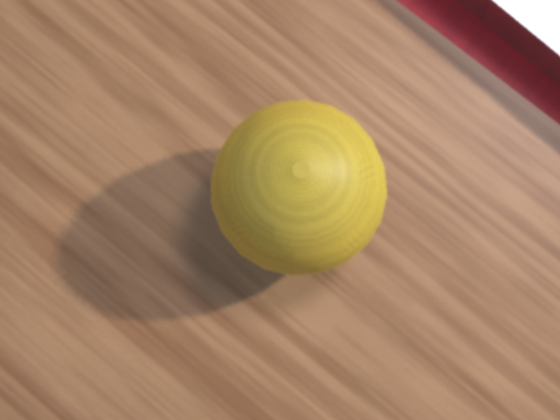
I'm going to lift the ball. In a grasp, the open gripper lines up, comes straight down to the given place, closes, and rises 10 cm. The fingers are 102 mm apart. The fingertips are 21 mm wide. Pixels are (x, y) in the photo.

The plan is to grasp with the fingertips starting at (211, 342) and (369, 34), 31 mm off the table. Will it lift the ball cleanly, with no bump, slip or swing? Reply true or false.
true
